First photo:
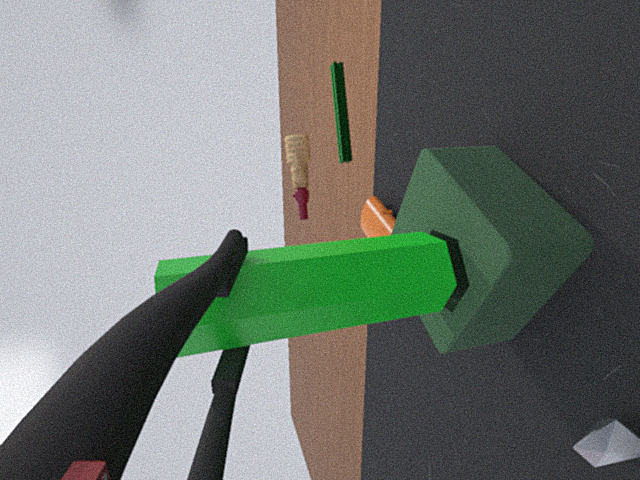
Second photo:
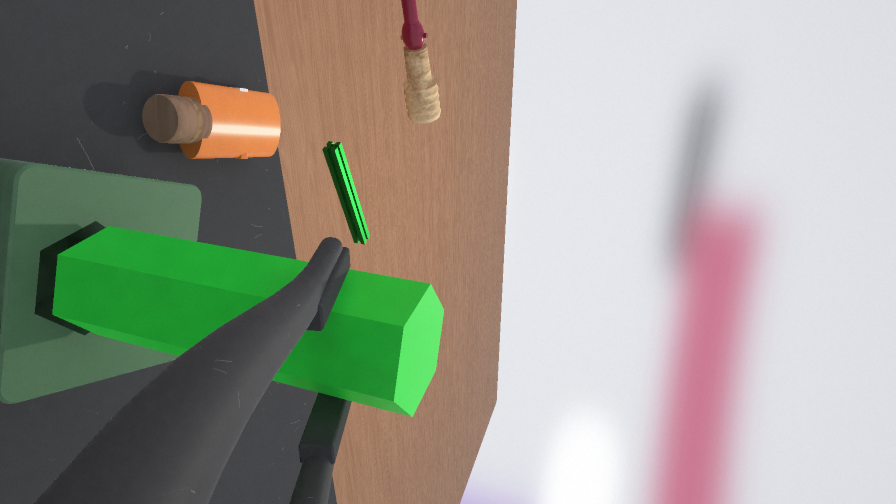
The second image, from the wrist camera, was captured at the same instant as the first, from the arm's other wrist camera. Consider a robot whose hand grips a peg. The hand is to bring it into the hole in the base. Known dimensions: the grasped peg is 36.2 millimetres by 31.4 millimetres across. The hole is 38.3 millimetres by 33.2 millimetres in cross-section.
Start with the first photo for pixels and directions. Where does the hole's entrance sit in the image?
x=441, y=269
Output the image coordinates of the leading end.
x=431, y=270
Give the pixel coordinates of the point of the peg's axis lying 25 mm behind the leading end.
x=380, y=277
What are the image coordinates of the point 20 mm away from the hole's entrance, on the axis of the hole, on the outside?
x=401, y=275
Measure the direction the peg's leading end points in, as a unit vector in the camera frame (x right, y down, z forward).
[0.96, -0.10, 0.28]
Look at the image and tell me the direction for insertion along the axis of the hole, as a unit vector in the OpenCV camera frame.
[0.96, -0.10, 0.28]
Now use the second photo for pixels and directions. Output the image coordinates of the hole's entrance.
x=90, y=278
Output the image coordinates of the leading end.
x=103, y=280
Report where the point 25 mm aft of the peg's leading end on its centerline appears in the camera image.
x=163, y=294
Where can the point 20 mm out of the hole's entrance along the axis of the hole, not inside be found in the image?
x=137, y=288
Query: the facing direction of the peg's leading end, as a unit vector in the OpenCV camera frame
[-0.95, -0.15, 0.29]
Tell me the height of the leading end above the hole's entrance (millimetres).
5.1
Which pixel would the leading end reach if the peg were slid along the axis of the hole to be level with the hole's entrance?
x=92, y=278
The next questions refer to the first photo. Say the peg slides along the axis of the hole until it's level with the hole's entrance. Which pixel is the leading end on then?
x=441, y=268
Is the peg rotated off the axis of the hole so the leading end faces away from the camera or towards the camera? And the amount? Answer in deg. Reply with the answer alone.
0°
